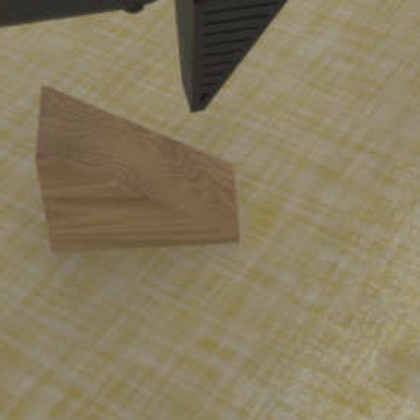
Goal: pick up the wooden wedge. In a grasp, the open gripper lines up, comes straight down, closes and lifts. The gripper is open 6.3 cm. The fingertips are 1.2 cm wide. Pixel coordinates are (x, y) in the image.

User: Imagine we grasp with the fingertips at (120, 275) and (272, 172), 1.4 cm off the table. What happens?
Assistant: It slips out as the fingers close.
